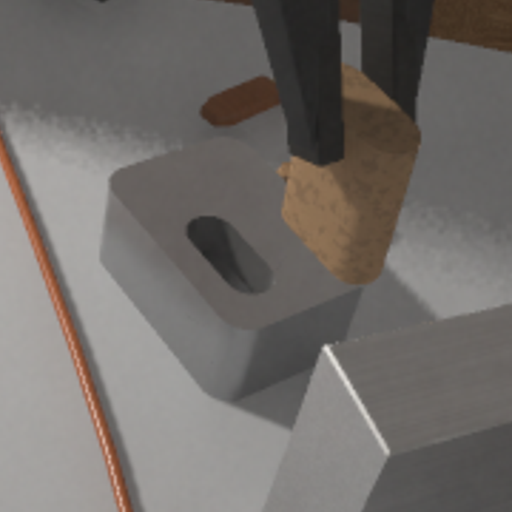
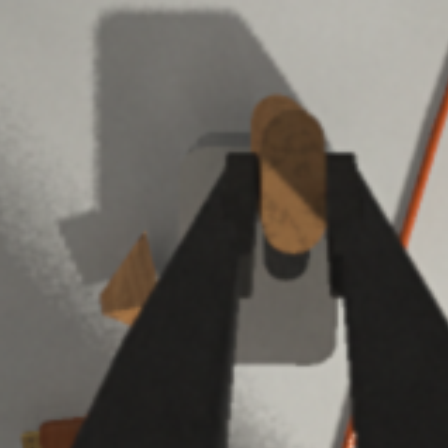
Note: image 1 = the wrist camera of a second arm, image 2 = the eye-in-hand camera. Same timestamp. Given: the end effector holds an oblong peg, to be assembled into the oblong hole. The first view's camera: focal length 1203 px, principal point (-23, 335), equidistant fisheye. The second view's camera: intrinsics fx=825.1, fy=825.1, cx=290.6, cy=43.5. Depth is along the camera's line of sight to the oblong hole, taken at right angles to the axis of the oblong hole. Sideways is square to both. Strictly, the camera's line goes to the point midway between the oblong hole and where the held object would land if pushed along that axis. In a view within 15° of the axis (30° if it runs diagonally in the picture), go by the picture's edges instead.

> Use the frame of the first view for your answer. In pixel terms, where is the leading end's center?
(331, 238)

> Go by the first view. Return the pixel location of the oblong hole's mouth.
(229, 253)

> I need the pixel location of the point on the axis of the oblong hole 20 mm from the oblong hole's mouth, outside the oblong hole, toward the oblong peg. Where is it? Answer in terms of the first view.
(242, 198)

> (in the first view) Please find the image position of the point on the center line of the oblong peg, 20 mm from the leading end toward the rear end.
(346, 179)

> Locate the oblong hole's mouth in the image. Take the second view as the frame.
(286, 230)

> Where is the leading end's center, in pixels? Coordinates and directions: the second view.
(277, 152)

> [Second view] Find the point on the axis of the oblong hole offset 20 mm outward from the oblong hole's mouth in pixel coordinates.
(286, 250)

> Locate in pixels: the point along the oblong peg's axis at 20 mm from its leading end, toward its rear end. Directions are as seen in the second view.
(284, 164)

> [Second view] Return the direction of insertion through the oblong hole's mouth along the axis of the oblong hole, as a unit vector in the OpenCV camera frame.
[0.00, -0.05, 1.00]

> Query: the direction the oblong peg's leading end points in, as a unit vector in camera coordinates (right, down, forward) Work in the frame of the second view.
[-0.10, -0.02, 0.99]

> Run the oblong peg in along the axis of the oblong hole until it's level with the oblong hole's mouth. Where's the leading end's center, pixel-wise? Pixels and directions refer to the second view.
(278, 133)

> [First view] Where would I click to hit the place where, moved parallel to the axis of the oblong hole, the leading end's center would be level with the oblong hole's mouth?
(303, 325)

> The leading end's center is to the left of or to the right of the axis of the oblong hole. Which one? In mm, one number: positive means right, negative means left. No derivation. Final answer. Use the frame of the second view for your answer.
-2.3

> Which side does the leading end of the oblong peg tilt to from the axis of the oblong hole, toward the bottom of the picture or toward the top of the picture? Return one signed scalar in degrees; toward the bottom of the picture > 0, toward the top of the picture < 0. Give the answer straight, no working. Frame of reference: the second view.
2.0

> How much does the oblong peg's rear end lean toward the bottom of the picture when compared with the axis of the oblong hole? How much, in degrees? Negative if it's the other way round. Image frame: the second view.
-2.0

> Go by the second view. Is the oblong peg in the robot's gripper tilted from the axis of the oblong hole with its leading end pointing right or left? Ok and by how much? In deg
left, 6.0 deg

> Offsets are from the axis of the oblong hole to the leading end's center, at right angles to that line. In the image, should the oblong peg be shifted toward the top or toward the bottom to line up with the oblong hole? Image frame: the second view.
Toward the bottom

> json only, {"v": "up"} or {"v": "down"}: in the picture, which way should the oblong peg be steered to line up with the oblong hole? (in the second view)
{"v": "down"}

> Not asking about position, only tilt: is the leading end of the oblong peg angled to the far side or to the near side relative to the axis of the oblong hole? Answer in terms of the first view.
far side
